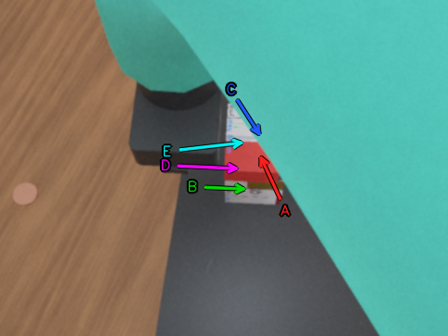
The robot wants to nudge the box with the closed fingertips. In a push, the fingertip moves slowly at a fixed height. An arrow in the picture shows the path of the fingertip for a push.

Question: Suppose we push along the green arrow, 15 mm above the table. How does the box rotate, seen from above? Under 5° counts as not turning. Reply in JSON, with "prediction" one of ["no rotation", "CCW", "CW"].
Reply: {"prediction": "CCW"}
